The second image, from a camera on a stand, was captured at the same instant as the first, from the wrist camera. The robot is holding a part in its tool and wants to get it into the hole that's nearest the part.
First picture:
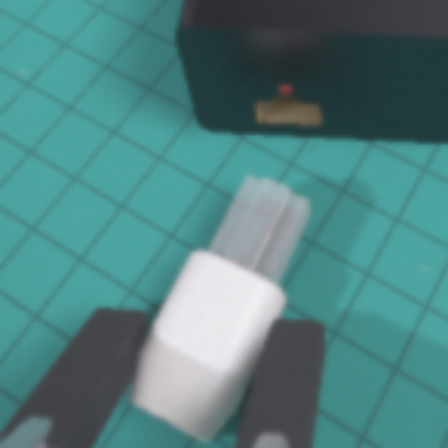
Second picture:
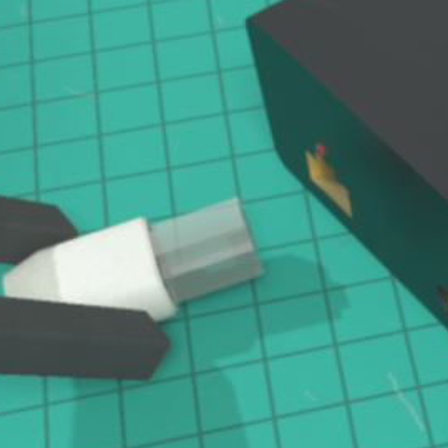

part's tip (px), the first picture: (279, 193)
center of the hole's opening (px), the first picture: (288, 113)
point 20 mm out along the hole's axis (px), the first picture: (276, 215)
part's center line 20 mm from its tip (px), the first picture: (225, 303)
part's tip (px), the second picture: (251, 235)
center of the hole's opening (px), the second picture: (328, 184)
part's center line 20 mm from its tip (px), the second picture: (131, 275)
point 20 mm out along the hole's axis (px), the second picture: (226, 244)
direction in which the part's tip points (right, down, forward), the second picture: [0.93, -0.33, 0.15]
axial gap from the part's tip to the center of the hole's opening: 15.4 mm
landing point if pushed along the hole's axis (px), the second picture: (329, 188)
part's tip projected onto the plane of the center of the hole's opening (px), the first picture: (288, 116)
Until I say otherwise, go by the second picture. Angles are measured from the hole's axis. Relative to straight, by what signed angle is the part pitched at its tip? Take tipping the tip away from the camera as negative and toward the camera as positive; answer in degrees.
+17°
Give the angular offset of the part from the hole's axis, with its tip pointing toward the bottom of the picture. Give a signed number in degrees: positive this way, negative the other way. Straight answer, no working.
12
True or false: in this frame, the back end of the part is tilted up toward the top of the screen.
True
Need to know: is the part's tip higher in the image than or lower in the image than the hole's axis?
lower
